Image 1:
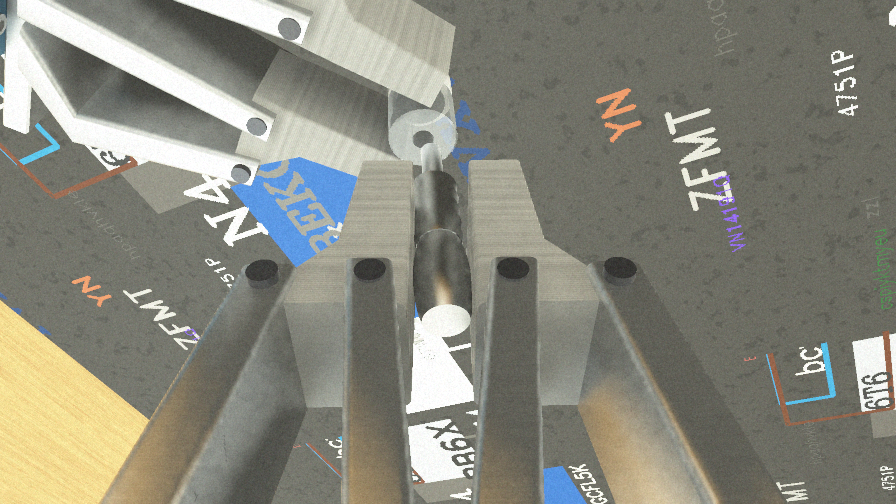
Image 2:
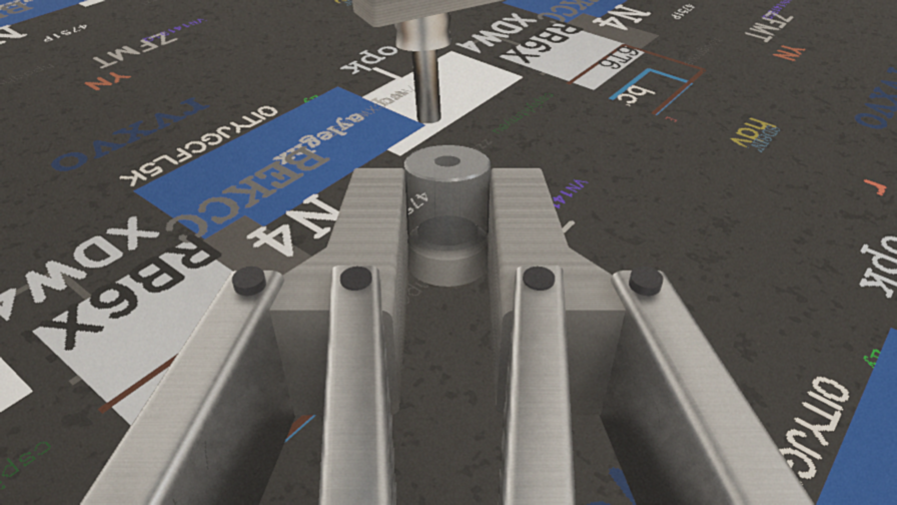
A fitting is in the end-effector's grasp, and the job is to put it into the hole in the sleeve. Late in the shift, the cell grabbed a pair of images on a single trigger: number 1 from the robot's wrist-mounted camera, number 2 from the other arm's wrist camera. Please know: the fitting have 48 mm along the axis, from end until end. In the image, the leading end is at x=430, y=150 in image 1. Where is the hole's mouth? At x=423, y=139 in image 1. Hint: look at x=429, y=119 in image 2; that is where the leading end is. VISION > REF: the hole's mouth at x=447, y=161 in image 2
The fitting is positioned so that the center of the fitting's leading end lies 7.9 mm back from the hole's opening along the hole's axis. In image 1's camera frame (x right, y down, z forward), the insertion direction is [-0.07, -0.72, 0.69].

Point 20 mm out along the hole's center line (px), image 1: x=427, y=198
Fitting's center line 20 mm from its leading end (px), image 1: x=436, y=210
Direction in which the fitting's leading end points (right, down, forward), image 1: [-0.07, -0.68, 0.73]
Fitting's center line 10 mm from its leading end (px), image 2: x=425, y=62
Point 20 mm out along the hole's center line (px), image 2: x=446, y=49
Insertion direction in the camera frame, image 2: [0.01, 0.85, 0.52]
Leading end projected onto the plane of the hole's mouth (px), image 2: x=430, y=161
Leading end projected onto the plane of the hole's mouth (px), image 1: x=428, y=128

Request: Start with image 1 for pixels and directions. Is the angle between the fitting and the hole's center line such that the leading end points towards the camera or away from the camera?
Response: Away

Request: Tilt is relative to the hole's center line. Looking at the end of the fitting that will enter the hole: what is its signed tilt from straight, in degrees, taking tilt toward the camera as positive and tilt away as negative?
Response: -3°

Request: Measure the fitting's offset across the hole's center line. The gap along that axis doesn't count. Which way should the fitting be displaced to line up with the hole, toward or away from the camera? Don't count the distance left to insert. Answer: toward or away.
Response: away

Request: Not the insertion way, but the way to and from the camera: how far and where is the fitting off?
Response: 2.7 mm too close to the camera

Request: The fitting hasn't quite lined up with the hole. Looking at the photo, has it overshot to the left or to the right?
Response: It has overshot to the right.

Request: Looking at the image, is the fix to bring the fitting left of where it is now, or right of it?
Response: The fix is to bring it left.
